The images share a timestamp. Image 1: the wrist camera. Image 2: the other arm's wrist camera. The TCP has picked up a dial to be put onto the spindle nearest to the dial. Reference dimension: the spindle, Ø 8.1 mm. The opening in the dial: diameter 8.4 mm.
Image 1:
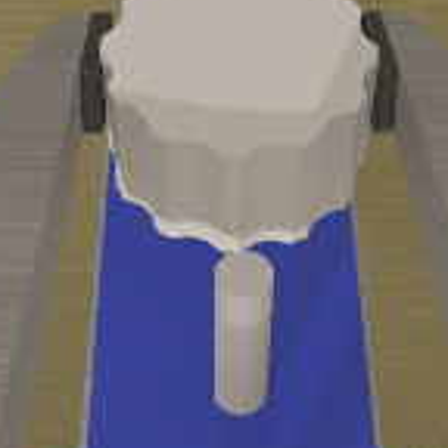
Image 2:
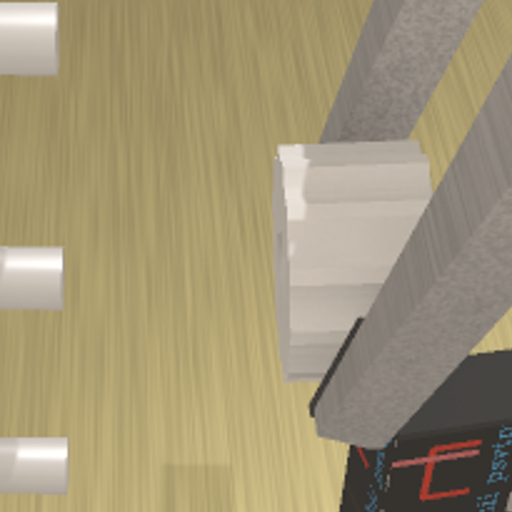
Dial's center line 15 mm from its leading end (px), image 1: [238, 63]
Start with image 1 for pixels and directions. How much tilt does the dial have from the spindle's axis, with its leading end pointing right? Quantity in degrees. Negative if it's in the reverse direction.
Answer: -0.1
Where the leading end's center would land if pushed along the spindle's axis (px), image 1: [234, 283]
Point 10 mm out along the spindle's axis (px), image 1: [245, 229]
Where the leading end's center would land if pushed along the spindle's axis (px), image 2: [63, 262]
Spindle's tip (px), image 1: [244, 273]
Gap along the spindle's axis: 27.7 mm
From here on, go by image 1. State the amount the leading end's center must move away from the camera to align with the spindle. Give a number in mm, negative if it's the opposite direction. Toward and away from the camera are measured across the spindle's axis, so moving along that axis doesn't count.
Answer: 1.7
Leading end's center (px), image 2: [280, 264]
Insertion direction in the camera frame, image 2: [-1.00, -0.01, 0.03]
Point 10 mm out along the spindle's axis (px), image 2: [141, 279]
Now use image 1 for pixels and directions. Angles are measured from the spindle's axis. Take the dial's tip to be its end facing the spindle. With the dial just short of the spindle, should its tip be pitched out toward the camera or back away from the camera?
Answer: Out toward the camera
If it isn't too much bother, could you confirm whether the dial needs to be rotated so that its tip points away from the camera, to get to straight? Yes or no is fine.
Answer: No
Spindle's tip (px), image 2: [63, 278]
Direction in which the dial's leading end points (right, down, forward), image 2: [-1.00, 0.03, 0.07]
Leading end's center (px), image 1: [237, 148]
